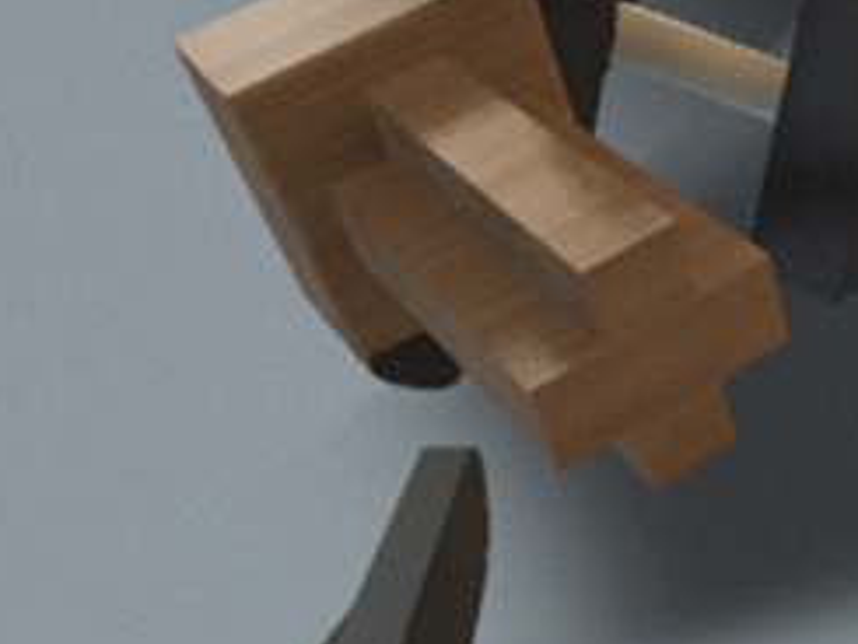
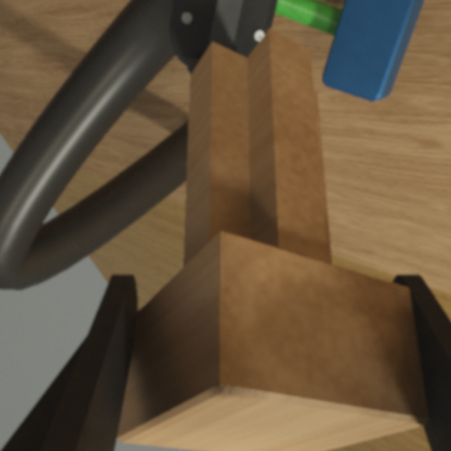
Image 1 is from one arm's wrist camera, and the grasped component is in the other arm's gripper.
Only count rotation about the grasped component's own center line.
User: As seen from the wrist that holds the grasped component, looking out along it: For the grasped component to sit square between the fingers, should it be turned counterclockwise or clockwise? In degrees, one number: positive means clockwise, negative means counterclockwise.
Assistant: -30
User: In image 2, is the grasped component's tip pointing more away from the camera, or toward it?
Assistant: Away
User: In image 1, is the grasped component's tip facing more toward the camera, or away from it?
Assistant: Toward
